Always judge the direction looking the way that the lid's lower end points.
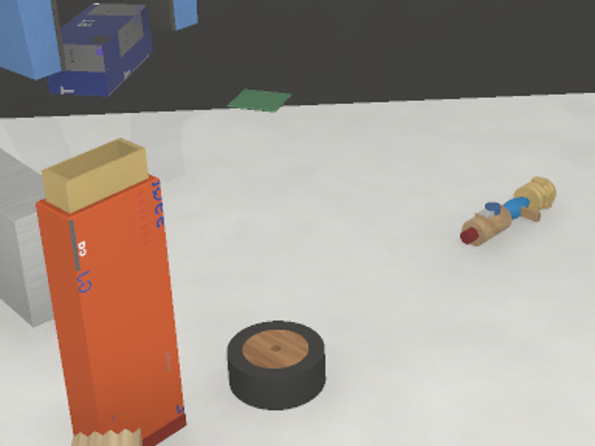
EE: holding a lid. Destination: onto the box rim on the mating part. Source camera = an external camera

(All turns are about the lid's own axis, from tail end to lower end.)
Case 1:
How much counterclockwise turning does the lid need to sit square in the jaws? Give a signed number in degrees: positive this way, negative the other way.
-30
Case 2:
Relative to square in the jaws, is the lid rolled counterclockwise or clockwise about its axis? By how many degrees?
30° counterclockwise
